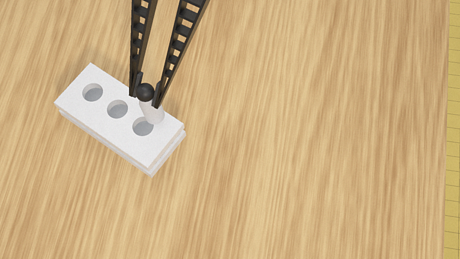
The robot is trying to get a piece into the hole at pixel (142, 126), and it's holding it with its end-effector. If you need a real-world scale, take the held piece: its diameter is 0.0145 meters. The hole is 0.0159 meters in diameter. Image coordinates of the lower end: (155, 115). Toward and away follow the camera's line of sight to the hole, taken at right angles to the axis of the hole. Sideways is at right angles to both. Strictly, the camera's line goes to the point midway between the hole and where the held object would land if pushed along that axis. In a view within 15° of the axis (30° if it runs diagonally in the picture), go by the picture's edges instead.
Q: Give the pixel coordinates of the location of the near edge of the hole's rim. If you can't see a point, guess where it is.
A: (146, 135)
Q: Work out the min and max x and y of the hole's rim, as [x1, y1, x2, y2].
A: [132, 116, 153, 136]
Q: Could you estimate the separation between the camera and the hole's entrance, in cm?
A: 44.8 cm
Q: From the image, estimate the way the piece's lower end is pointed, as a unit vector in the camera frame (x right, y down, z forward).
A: [0.05, 0.36, 0.93]
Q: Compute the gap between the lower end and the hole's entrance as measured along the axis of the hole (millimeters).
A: 3.2 mm
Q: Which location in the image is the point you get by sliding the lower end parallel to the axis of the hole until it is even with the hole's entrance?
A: (155, 117)
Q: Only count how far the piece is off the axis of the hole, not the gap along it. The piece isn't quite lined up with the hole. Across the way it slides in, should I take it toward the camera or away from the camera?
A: toward
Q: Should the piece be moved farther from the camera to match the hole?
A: No
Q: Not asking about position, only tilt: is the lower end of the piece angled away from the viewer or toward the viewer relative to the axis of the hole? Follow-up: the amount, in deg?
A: Away, 3°
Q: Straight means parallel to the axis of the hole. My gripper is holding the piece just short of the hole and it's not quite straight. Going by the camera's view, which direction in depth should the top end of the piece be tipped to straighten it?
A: Away from the camera
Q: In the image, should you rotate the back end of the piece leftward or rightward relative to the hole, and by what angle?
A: Rightward, 2°
